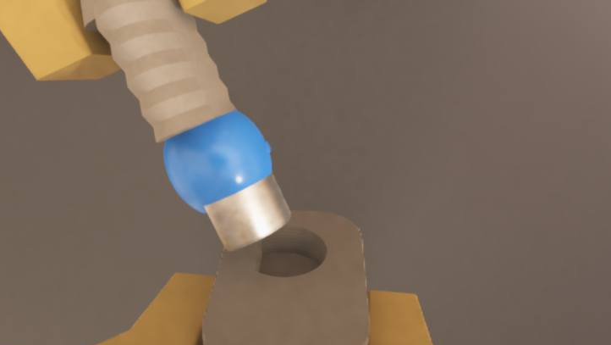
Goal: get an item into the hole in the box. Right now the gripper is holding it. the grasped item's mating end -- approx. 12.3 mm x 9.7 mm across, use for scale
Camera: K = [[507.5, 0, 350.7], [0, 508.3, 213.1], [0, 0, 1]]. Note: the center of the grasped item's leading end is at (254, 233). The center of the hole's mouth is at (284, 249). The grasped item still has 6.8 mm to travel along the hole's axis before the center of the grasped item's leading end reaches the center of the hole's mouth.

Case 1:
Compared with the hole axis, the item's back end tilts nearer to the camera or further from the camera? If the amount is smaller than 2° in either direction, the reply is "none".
further

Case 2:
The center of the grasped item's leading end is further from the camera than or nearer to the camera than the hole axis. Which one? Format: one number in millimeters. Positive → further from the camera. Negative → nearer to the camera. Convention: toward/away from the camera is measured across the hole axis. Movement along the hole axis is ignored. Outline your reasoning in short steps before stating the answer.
Tip at (254, 233), hole at (284, 249)
Gap along the axis ≈ 6.8 mm
Pushed straight in, it lands at (255, 269)
Its miss has a component of 19.1 px nearer to the camera
Scale that way ≈ 3.85 px/mm
Offset = 19.1 / 3.85 = 5.0 mm
Final answer: -5.0

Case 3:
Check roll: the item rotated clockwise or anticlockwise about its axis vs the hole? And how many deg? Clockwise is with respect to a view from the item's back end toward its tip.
6° anticlockwise

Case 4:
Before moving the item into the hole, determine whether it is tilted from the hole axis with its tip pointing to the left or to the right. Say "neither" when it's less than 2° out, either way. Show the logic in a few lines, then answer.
Tip at (254, 233)
30 mm back along its center line: (157, 35)
If it were straight, that would be at (249, 21)
The difference has a component of 103.2 px to the left
At about 8.28 px/mm, that's 103.2 / 8.28 = 12.5 mm
Its back end leans asin(12.5 / 30) = 25° that way, so its tip points to the right
Final answer: right

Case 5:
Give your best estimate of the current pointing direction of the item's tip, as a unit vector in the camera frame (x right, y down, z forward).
[0.39, 0.89, 0.24]

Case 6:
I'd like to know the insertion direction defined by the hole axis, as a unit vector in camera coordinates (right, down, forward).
[-0.08, 0.84, 0.54]
